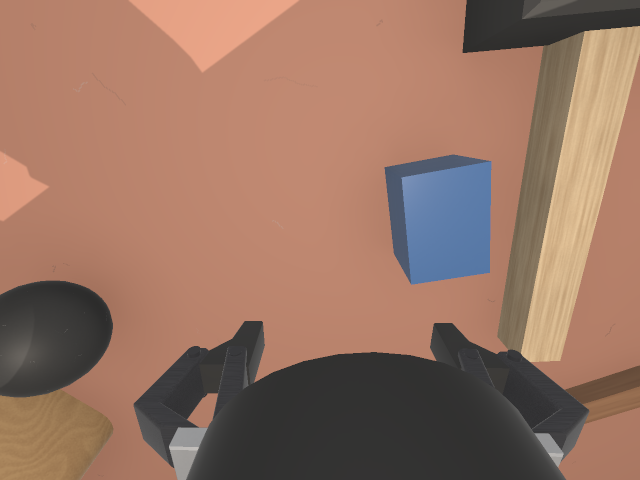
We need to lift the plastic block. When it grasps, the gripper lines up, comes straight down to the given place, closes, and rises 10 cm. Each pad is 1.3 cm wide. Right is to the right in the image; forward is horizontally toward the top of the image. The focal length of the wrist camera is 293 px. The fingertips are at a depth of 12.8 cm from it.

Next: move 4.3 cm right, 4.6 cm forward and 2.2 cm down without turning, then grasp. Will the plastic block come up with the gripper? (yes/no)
yes
